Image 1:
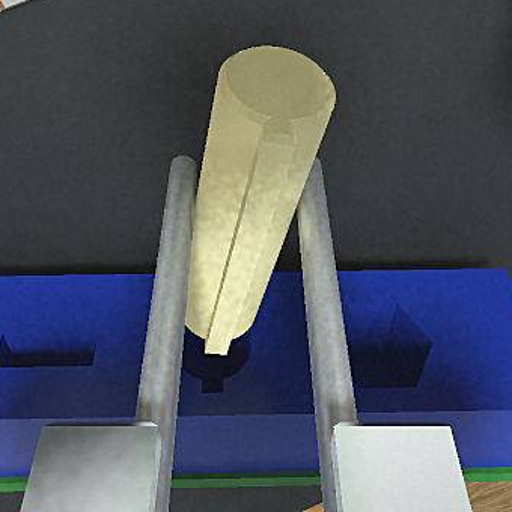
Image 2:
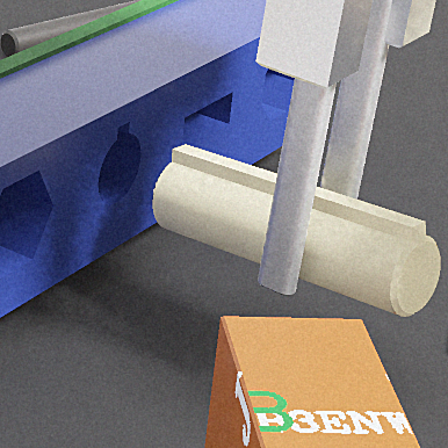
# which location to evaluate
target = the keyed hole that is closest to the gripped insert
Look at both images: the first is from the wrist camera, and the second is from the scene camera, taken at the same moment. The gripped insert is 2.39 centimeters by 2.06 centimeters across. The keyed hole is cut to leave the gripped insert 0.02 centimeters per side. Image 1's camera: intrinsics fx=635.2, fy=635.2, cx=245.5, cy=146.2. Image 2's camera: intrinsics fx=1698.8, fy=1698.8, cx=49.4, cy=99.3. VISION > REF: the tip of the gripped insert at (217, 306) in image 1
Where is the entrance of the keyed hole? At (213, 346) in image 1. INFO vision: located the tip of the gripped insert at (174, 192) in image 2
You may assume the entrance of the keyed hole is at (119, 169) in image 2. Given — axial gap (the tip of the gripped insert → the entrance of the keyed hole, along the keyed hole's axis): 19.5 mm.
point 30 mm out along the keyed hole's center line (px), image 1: (209, 280)
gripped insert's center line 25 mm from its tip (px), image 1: (231, 254)
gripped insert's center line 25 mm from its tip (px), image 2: (245, 216)
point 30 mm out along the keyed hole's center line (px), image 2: (210, 203)
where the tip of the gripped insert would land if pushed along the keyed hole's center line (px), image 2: (116, 170)
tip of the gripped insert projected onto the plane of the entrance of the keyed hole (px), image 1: (219, 346)
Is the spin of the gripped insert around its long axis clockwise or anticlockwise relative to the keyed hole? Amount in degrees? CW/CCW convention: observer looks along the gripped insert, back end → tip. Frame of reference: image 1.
1° clockwise
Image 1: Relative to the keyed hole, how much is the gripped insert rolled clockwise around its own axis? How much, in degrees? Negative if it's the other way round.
1
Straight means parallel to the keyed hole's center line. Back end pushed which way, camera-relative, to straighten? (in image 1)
Away from the camera.
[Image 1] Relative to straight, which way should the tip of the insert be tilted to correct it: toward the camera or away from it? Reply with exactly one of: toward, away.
toward
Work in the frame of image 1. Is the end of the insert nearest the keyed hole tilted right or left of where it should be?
left
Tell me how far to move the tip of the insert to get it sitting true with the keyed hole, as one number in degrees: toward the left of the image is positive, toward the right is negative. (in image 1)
-9°
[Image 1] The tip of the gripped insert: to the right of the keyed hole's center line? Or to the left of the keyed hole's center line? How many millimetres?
1.6 mm right
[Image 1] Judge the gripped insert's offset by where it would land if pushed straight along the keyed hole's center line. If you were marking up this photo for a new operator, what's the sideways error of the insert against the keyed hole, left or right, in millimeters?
Right, 1.6 mm
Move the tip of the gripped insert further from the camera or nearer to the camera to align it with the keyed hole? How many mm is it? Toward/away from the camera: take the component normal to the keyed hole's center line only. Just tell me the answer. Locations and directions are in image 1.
0.3 mm further
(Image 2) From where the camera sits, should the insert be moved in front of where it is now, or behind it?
behind
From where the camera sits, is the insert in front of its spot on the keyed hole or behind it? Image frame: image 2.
in front
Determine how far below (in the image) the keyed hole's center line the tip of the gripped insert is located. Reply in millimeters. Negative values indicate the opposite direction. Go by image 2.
0.6
